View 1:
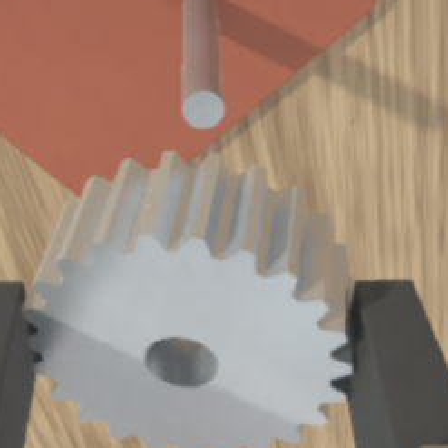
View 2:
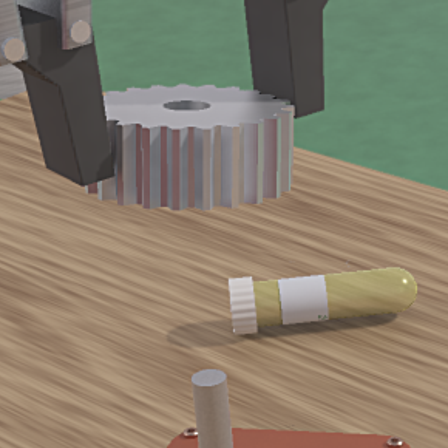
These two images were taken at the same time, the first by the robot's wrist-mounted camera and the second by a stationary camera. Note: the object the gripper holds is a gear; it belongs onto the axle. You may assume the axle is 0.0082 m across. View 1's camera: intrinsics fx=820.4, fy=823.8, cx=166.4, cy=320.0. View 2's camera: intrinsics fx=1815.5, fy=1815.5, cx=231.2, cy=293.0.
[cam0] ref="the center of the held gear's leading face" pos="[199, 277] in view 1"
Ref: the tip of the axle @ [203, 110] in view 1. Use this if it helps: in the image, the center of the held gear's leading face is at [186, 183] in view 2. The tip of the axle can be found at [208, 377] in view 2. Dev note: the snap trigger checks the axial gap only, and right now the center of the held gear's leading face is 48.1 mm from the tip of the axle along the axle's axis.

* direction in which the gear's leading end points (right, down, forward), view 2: [0.00, 0.95, 0.31]
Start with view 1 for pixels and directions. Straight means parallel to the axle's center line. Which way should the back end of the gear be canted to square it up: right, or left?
It should be canted right.
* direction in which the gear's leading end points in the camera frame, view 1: [0.17, -0.72, 0.67]
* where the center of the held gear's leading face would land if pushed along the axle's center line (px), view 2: [207, 371]
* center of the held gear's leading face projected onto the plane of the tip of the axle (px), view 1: [196, 122]
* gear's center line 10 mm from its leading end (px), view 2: [186, 139]
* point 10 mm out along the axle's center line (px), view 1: [203, 136]
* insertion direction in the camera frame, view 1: [0.02, -0.68, 0.73]
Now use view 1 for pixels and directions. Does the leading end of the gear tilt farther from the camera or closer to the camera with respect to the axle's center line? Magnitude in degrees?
4° closer
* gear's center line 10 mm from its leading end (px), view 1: [189, 324]
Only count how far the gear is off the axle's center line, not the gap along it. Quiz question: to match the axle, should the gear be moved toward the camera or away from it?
Toward it
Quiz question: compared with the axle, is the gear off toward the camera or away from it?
Away from it
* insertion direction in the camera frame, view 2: [0.09, 0.90, 0.44]
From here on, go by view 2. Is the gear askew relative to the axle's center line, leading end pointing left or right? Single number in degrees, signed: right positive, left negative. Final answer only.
-6
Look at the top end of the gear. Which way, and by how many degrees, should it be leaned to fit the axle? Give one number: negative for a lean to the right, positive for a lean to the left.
+6°
